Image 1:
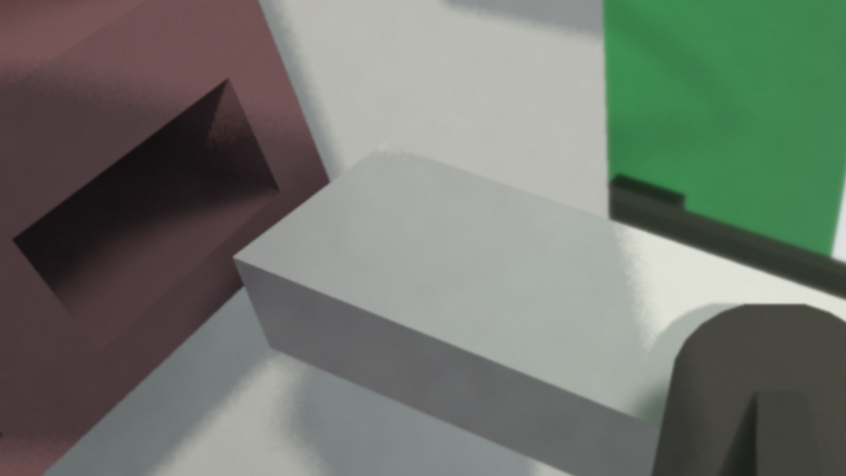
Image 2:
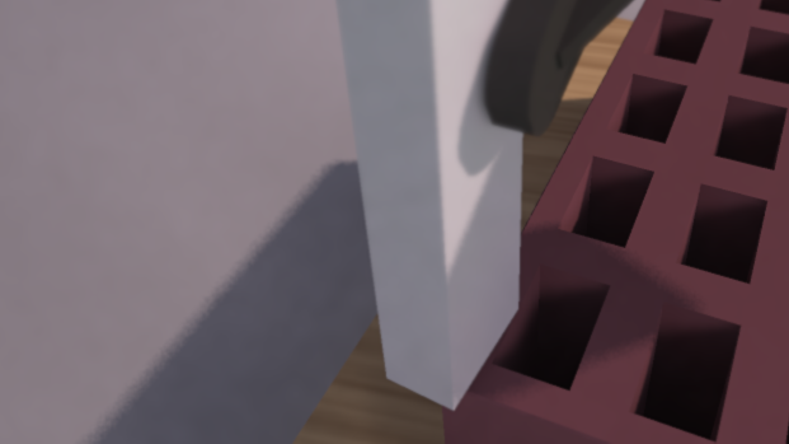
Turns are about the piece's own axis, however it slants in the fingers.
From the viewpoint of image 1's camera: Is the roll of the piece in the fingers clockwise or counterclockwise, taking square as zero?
Clockwise
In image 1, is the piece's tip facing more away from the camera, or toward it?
Away
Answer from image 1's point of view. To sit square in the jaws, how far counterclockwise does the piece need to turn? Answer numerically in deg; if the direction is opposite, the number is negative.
5
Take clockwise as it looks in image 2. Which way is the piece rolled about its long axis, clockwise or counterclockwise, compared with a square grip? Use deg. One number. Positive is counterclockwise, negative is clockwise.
-5
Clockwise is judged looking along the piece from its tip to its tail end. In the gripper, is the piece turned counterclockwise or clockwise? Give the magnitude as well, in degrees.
Counterclockwise, 5°
